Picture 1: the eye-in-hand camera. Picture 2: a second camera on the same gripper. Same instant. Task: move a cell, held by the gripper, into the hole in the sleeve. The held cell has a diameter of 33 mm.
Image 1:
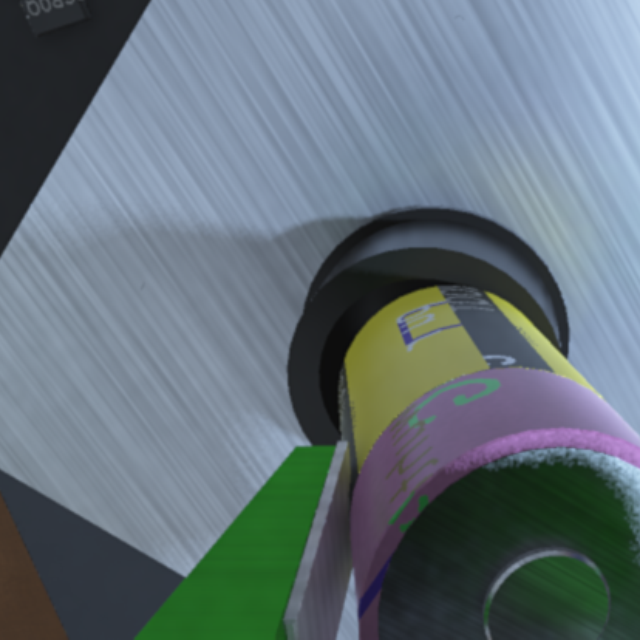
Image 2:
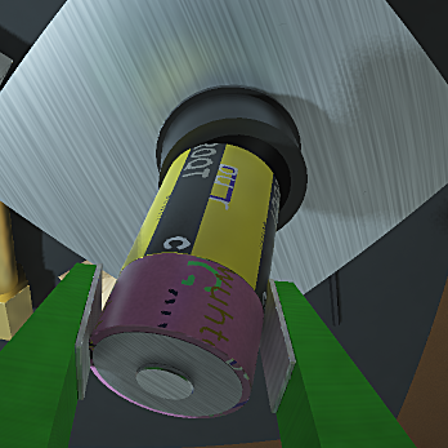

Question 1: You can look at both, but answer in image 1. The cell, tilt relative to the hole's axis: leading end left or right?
left
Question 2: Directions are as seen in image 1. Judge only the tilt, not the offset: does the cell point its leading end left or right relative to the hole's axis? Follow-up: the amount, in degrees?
left, 11°
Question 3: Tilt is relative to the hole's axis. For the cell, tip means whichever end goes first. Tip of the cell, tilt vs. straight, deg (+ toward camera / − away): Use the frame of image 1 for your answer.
-8°
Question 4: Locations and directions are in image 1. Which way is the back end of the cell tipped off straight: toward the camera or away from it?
The back end is tipped toward the camera.
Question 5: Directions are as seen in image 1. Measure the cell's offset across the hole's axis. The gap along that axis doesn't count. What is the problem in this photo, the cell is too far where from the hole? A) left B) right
B
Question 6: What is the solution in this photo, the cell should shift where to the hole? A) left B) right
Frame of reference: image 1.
A
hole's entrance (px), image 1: (425, 380)
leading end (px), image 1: (447, 389)
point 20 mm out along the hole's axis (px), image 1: (412, 438)
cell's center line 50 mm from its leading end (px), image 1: (518, 545)
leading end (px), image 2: (222, 193)
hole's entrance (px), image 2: (233, 187)
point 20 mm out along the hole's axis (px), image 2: (239, 229)
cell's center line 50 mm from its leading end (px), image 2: (179, 335)
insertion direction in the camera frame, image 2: [0.01, -0.53, 0.85]
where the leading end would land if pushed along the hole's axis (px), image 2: (221, 186)
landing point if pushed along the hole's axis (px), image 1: (448, 380)
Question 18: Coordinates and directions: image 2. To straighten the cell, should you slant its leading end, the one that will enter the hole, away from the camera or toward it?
away
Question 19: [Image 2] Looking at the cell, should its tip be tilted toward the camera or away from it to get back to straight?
away
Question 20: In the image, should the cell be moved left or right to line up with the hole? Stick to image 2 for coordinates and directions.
Right
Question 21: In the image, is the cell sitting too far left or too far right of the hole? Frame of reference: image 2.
Left
